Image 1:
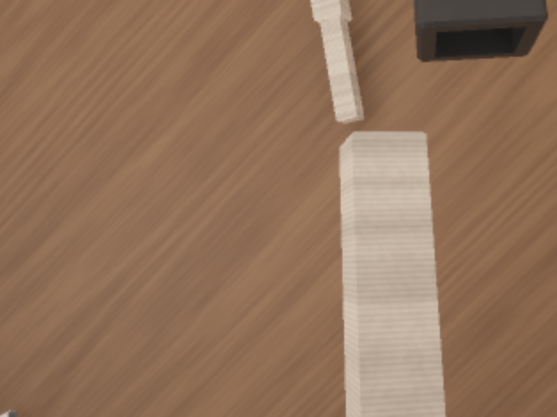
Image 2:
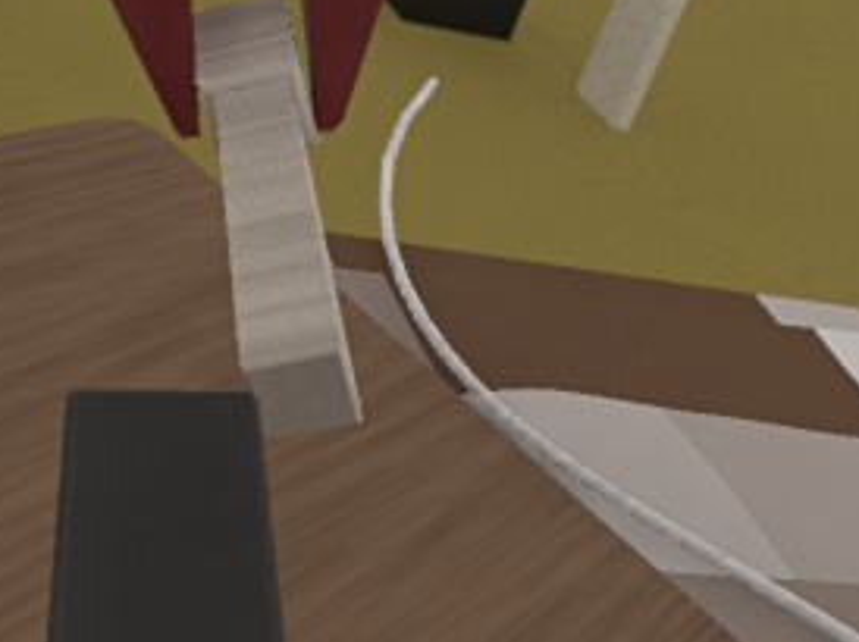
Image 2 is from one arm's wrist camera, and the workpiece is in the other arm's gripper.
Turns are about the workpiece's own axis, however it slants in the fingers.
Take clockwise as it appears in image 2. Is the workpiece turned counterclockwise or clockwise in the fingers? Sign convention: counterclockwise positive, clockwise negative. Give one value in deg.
12
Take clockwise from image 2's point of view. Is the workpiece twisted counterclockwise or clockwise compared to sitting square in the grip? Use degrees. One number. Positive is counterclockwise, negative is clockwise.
12
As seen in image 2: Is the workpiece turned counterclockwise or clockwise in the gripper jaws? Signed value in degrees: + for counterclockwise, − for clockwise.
12
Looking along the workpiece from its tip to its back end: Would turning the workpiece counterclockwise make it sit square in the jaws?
No
